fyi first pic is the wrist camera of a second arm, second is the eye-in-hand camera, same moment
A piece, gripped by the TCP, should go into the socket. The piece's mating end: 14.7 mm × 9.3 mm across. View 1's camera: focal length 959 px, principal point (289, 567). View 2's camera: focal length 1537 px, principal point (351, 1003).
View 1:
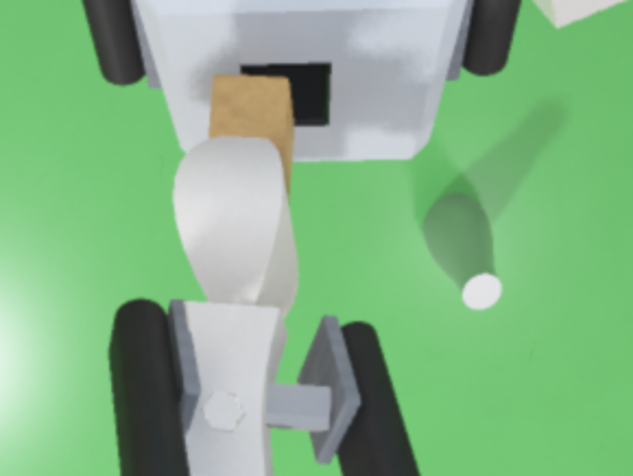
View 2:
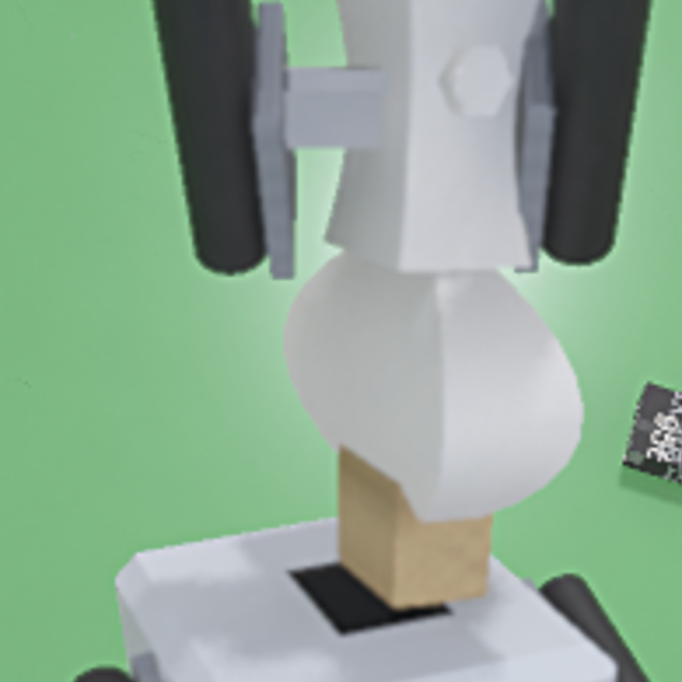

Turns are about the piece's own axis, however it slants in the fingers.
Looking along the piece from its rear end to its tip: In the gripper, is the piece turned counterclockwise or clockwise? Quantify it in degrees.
22 degrees counterclockwise
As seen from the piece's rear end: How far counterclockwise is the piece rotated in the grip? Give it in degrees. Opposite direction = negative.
22
